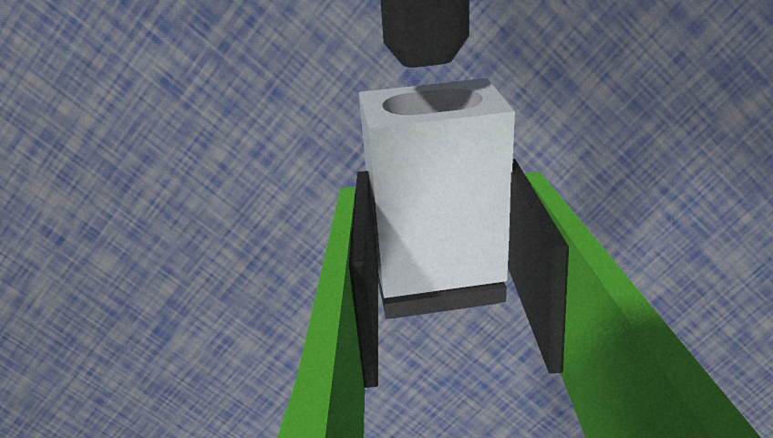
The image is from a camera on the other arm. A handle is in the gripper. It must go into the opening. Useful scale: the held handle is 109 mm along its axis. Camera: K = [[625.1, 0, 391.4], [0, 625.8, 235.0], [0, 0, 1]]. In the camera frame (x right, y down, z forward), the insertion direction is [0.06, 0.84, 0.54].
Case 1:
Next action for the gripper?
It's lined up and straight, so push it straight in.

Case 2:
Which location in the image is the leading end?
(427, 61)

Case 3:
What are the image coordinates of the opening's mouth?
(432, 101)

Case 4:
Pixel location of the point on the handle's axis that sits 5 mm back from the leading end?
(426, 32)

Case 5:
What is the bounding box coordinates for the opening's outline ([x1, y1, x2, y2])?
[382, 88, 482, 115]

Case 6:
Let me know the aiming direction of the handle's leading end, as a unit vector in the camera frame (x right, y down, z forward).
[0.06, 0.84, 0.54]

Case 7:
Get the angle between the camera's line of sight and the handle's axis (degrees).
72.4

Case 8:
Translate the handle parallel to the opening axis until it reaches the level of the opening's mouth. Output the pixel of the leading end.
(428, 103)
